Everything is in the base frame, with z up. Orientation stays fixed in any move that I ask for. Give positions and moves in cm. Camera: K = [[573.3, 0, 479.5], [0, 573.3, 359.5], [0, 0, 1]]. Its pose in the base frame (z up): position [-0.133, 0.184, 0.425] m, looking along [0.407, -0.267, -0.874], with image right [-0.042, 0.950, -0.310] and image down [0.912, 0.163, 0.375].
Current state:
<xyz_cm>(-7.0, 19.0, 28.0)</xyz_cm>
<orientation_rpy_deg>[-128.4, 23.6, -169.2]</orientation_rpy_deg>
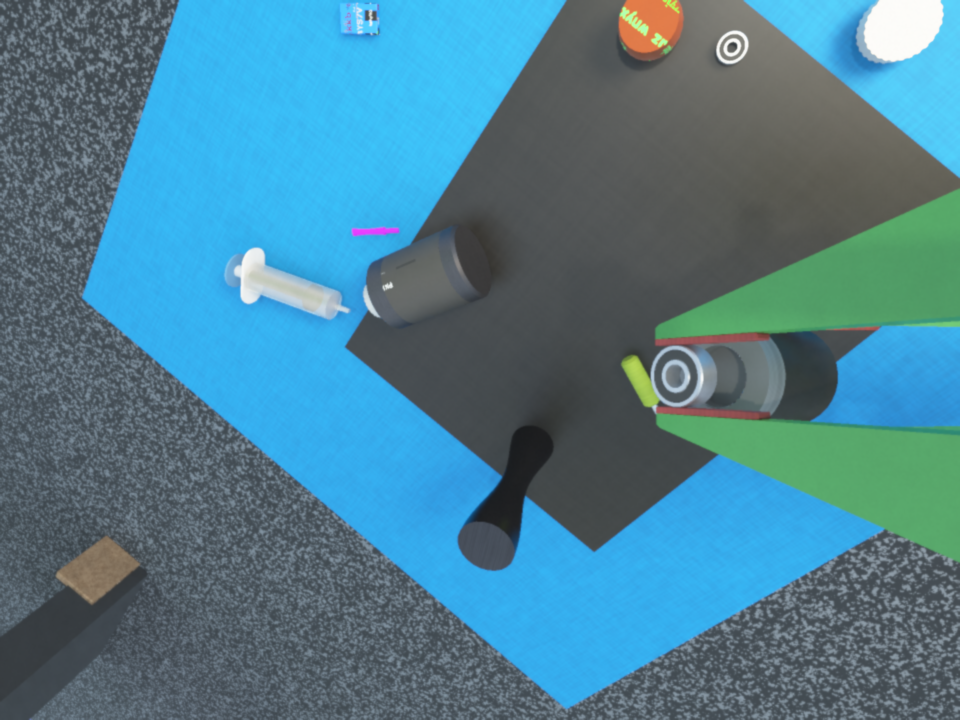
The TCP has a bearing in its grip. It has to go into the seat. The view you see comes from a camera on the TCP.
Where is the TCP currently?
(-7.0, 19.0, 28.0)
